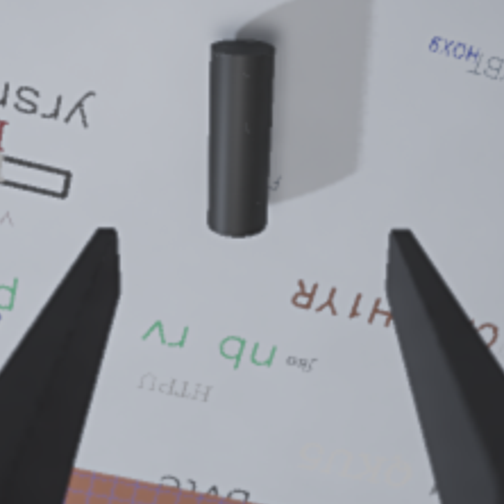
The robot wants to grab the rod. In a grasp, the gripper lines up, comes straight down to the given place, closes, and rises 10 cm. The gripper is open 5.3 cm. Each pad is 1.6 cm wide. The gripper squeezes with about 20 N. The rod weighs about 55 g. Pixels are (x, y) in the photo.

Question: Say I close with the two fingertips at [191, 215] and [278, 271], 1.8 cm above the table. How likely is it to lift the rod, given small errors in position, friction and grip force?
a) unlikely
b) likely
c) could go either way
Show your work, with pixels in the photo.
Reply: Way in: clear.
The fingers overlap it by 1.2 cm from their tips.
They only catch its edge, so the first finger pushes it aside.
Answer: a
